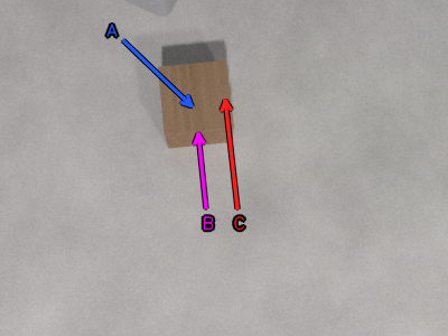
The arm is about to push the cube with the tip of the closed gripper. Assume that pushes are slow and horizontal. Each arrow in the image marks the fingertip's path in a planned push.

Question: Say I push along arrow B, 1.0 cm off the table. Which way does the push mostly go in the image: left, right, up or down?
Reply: up

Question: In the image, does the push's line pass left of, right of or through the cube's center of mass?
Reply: Through it

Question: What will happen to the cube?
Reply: It slides along with almost no turn.
